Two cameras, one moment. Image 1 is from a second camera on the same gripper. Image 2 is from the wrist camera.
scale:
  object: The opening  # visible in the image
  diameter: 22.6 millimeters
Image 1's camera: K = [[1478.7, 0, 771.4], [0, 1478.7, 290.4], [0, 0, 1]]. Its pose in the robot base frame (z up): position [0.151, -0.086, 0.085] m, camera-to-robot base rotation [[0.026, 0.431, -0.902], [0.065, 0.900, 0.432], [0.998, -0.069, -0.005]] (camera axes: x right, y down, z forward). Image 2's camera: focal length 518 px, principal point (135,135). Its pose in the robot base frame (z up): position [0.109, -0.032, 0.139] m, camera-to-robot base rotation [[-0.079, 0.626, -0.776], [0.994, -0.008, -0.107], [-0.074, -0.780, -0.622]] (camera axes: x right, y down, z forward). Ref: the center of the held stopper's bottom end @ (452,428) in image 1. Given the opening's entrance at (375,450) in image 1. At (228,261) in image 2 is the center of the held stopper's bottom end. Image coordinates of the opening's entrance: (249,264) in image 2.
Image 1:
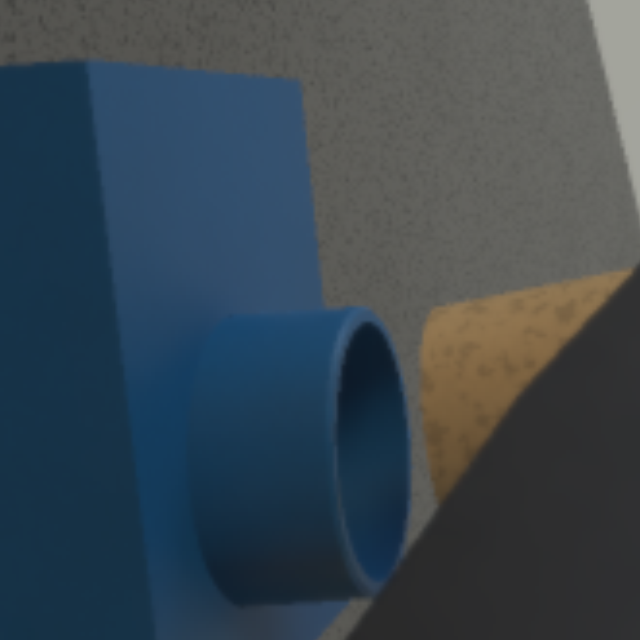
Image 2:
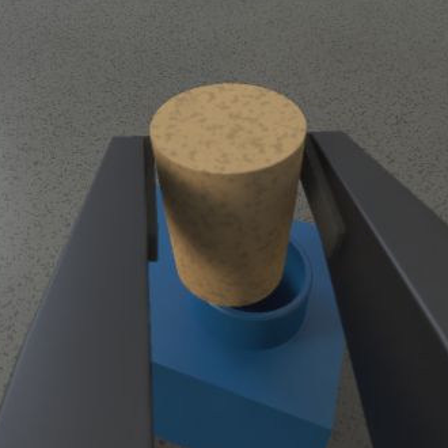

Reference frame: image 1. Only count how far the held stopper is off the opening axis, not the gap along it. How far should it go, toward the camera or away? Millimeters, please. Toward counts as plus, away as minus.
-7.5 mm

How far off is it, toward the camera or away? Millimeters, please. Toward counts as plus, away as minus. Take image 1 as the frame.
+7.5 mm

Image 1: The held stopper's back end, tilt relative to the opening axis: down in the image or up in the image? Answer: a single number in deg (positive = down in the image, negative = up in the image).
-3

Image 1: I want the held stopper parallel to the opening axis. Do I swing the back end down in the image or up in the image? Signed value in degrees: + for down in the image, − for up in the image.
3
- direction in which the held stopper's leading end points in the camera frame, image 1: [-0.99, 0.13, -0.01]
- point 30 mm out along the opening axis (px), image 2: (260,157)
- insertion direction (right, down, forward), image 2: [0.07, 0.78, 0.62]
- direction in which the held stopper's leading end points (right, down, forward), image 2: [0.12, 0.80, 0.59]
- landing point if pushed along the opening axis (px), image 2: (227,287)
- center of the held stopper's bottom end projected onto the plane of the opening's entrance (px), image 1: (349,435)
